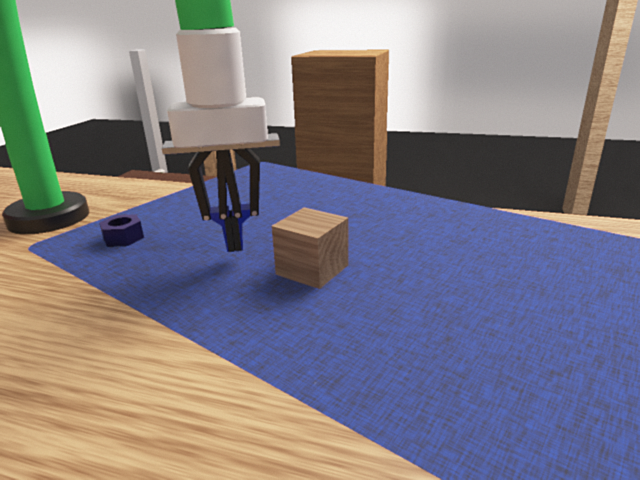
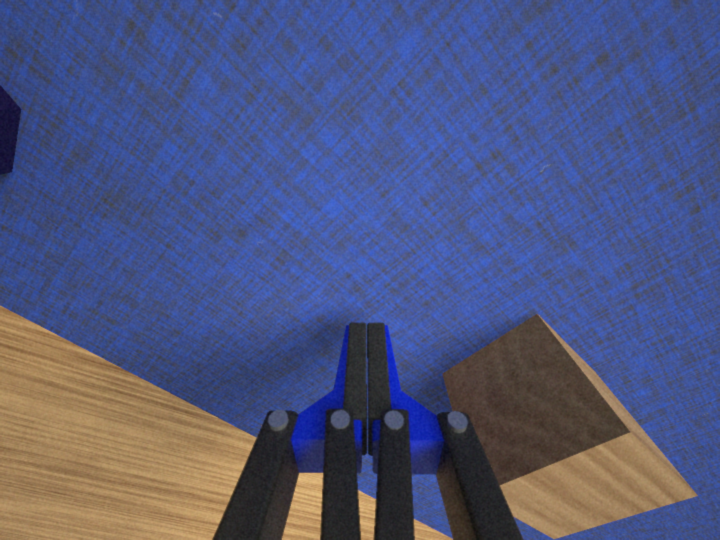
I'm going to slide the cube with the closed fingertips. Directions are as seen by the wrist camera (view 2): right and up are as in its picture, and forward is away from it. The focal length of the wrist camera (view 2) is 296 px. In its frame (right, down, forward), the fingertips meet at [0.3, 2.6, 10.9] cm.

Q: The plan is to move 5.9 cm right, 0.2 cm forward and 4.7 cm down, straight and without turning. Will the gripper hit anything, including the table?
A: Yes.

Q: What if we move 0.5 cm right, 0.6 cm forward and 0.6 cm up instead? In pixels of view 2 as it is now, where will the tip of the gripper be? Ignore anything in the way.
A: [378, 321]
